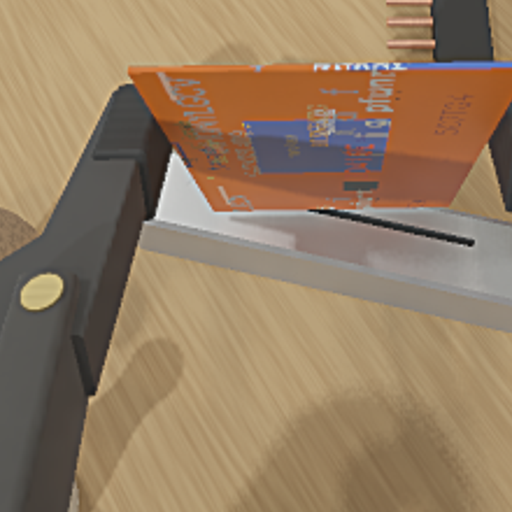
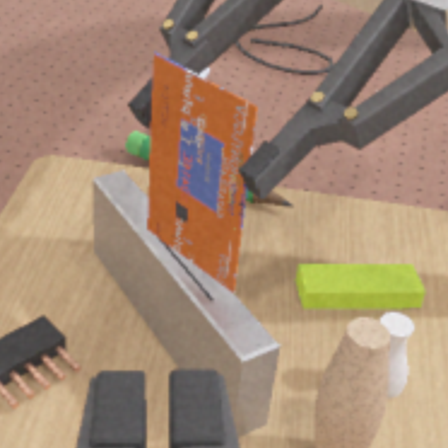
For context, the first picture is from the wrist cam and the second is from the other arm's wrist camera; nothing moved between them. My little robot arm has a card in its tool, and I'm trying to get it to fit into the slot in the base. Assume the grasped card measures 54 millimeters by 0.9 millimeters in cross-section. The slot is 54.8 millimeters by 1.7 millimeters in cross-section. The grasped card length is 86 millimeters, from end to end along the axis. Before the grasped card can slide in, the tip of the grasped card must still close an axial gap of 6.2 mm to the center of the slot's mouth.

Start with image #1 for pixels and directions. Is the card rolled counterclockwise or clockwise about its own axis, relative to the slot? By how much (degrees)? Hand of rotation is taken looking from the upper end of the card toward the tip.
13 degrees counterclockwise
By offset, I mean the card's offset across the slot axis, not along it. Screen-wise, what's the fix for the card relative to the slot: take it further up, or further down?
Take it further down on the screen.
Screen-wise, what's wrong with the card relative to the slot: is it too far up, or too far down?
It's too far up on the screen.
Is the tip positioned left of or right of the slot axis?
left
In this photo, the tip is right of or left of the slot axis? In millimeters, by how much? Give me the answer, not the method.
6.4 mm left
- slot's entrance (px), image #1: [359, 218]
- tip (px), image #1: [332, 207]
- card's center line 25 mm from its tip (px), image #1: [332, 180]
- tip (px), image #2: [188, 259]
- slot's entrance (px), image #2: [180, 262]
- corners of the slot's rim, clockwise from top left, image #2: [149, 229], [153, 228], [213, 299], [210, 300]
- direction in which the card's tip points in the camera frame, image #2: [-0.06, 0.82, 0.56]
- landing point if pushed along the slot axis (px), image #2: [187, 270]
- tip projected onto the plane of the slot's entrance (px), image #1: [332, 213]
